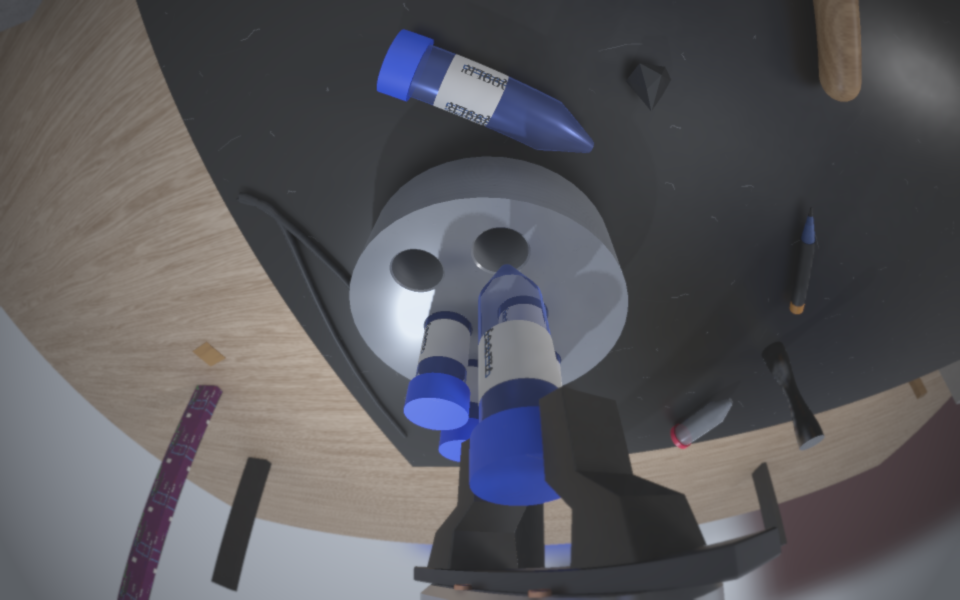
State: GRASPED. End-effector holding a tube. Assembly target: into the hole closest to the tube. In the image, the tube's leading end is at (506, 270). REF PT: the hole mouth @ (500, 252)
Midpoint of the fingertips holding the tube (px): (530, 425)
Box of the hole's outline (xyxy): [472, 228, 528, 273]
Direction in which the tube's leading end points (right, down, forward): [-0.01, -0.60, 0.80]
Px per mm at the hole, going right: 2.0
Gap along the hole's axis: 12.1 mm
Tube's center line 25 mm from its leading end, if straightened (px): (506, 307)
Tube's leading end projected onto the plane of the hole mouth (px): (506, 254)
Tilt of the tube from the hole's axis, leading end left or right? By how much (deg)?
4° left
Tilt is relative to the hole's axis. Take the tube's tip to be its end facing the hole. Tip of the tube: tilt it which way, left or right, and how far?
4° to the right
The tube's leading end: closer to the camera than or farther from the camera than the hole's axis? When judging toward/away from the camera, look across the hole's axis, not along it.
Farther
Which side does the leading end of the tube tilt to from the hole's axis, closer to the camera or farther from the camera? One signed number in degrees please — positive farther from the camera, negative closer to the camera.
+6
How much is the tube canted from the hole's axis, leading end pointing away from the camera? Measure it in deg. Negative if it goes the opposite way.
+6
